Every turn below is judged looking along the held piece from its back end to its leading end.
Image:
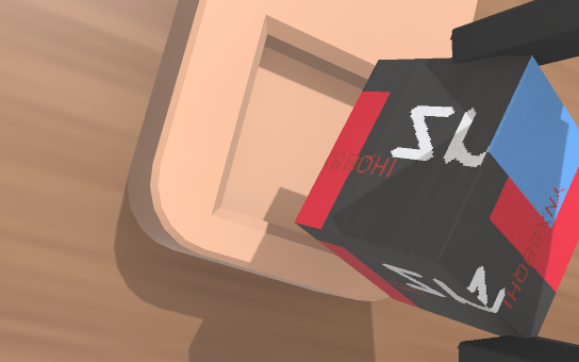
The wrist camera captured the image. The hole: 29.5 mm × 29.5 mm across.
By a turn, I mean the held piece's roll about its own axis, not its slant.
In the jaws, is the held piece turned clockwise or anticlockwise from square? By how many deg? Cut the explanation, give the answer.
clockwise, 29°
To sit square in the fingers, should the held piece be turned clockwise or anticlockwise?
anticlockwise
